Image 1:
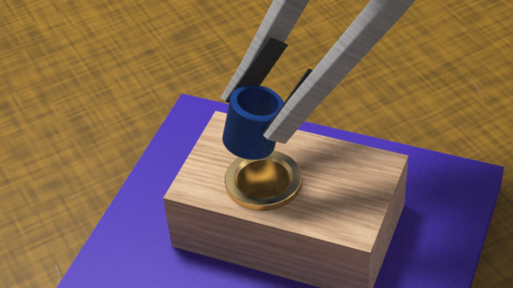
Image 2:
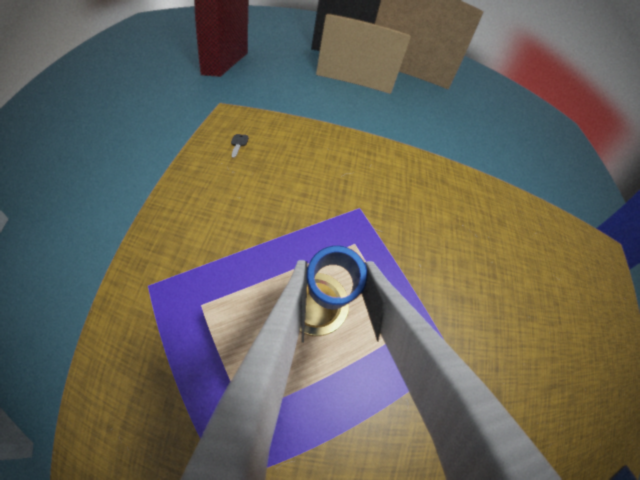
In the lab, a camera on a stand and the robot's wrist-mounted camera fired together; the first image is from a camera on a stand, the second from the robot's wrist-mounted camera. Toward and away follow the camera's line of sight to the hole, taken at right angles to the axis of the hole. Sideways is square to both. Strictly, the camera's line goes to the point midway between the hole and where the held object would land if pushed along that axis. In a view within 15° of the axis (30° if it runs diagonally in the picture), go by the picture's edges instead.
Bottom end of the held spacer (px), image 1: [248, 141]
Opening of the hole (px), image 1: [263, 176]
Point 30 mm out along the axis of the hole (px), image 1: [260, 136]
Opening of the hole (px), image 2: [316, 302]
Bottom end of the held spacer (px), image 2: [333, 284]
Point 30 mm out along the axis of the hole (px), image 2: [324, 286]
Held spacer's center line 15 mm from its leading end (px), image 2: [335, 279]
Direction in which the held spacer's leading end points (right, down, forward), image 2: [-0.02, 0.35, 0.94]
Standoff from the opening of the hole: 25.4 mm
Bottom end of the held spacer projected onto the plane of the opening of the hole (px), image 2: [325, 297]
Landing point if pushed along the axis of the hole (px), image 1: [251, 174]
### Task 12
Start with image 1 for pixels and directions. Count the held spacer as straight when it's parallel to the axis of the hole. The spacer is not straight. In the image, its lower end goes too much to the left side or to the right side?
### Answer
left
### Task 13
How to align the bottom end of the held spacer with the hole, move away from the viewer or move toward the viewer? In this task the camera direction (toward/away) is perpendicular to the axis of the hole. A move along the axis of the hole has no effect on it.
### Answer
Toward
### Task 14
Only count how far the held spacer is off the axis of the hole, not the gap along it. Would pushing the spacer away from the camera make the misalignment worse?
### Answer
Yes
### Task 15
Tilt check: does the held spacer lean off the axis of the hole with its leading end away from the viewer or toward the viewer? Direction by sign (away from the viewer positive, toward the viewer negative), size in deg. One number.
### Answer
-2
